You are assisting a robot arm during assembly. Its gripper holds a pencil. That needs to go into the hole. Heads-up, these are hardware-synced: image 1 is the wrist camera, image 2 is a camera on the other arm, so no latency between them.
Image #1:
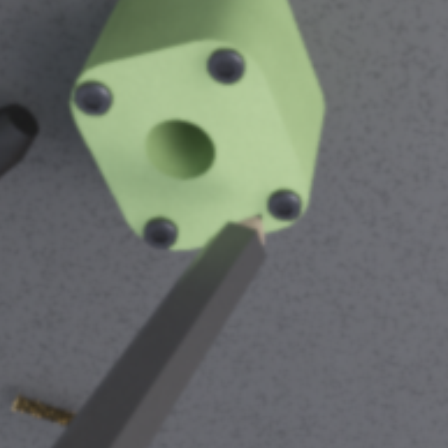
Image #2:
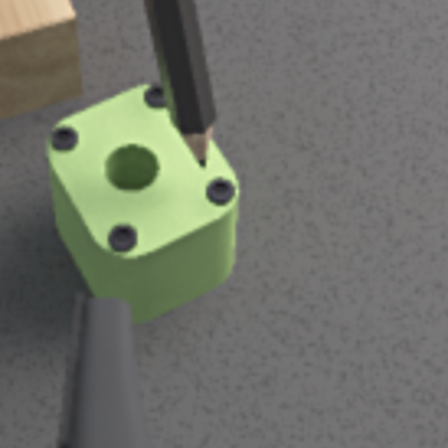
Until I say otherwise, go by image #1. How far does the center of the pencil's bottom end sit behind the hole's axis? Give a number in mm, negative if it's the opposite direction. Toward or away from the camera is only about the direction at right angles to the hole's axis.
3.6

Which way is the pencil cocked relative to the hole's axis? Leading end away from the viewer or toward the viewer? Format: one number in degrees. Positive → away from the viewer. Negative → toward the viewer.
10

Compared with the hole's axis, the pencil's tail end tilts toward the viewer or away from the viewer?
toward

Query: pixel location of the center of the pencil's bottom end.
[259, 216]

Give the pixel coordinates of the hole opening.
[180, 149]

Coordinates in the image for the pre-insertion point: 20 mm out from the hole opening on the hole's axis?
[159, 210]

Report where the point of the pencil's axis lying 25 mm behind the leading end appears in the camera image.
[222, 270]

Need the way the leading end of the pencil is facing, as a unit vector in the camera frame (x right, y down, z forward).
[0.10, -0.40, 0.91]

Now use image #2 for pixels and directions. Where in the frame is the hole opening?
[131, 167]

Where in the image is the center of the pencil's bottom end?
[203, 167]

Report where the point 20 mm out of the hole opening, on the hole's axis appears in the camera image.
[129, 119]

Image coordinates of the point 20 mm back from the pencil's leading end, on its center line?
[190, 104]

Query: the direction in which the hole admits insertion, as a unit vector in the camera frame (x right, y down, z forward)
[-0.01, 0.64, 0.77]

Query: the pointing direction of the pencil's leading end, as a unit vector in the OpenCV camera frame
[0.14, 0.77, 0.62]

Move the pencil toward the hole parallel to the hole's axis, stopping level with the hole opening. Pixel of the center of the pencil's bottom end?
[202, 186]

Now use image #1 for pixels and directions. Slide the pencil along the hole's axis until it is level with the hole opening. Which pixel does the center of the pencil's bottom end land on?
[265, 191]

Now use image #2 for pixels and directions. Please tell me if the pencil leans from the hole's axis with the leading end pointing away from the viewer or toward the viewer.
toward

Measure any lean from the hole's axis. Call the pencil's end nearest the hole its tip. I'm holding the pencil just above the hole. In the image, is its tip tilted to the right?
Yes

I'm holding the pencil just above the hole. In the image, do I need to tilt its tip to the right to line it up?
No
